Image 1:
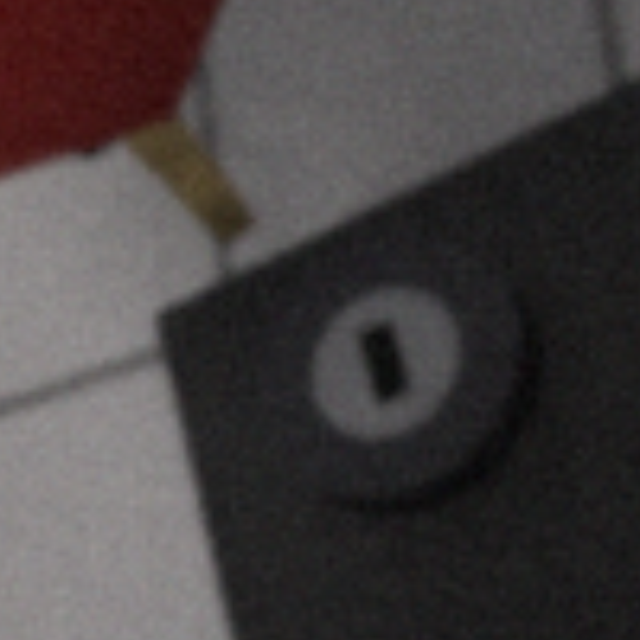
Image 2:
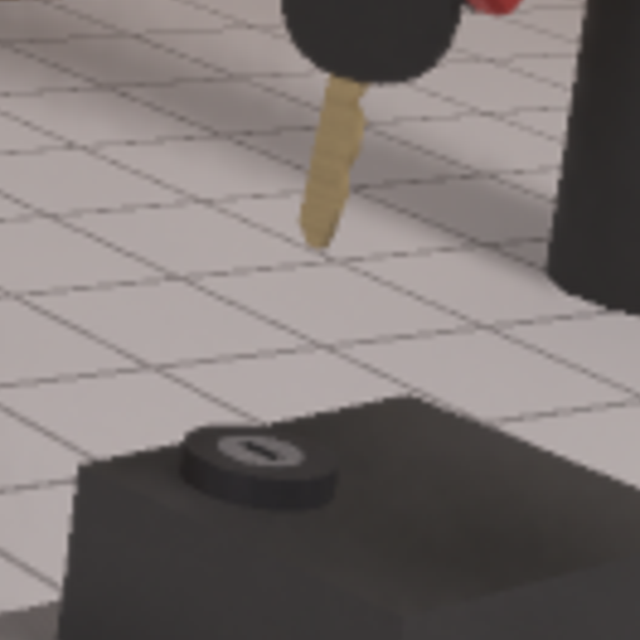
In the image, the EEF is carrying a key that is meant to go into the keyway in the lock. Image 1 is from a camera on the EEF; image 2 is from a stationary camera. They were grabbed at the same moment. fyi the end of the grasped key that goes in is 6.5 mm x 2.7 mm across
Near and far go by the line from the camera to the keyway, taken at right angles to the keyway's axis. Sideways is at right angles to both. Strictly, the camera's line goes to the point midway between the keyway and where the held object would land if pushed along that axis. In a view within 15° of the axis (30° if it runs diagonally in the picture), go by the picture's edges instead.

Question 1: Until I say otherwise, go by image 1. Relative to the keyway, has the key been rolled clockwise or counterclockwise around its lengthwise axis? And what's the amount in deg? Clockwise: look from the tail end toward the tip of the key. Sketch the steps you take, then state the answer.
Across its tip, its midline runs from [219, 237] to [252, 215]
Matched to the keyway, that would run from [218, 233] to [253, 218]
So it's rolled about 12° counterclockwise
So: counterclockwise, 12°
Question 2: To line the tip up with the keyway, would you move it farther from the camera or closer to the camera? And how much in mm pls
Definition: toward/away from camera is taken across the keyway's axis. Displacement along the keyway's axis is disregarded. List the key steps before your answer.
Image 1: tip at [235, 226], keyway at [384, 362]
Image 2: tip at [317, 247], keyway at [261, 451]
Let g be the gap along the axis, d the offset away from image 1's camera, and s the offset downward in image 1
s ≈ -0.9 mm
In image 1 it looks 13.7 mm out along the axis: 0.53 g + 0.85 d = 13.7
In image 2 it looks 30.4 mm out along the axis: 0.94 g + 0.05 d - 0.32 s = 30.4
Solving: g = 32.2 mm, d = -4.0 mm
So: farther, 4.0 mm
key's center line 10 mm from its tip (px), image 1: [178, 160]
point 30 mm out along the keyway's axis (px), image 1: [205, 218]
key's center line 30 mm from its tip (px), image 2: [359, 47]
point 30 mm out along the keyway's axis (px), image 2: [286, 257]
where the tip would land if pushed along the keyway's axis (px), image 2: [289, 455]
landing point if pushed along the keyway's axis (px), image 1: [426, 381]
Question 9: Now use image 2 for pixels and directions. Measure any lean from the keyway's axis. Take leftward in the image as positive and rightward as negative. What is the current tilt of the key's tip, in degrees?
4°
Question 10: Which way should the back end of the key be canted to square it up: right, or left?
It should be canted left.
